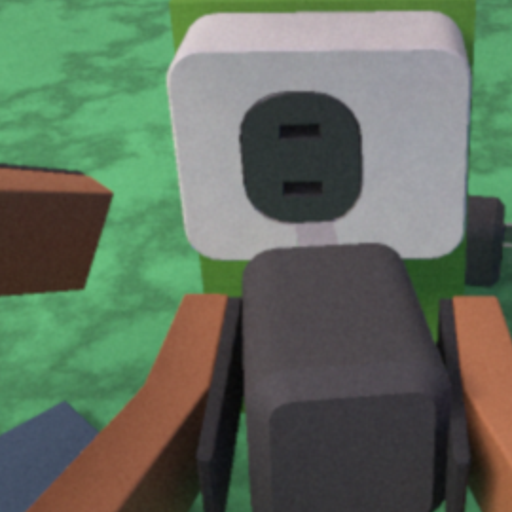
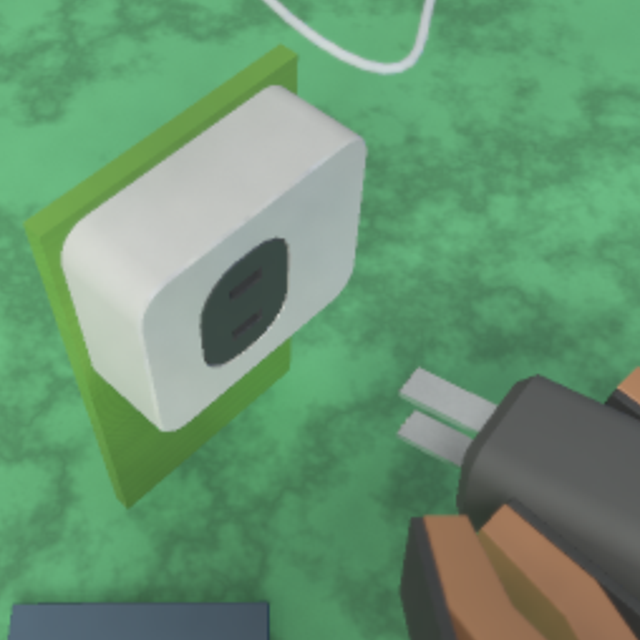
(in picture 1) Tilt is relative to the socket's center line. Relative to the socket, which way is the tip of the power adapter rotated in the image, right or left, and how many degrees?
Left, 7.1 degrees
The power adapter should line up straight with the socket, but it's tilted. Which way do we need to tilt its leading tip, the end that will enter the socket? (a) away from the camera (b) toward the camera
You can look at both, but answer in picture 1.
b
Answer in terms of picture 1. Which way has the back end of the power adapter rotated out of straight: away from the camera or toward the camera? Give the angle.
Toward the camera, 7.7°
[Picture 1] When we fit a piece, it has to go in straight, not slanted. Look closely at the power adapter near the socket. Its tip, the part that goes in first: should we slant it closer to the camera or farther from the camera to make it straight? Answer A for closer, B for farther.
A
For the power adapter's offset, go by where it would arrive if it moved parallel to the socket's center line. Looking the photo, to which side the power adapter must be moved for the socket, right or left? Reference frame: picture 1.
Left
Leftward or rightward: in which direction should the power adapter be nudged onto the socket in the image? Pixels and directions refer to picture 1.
Leftward
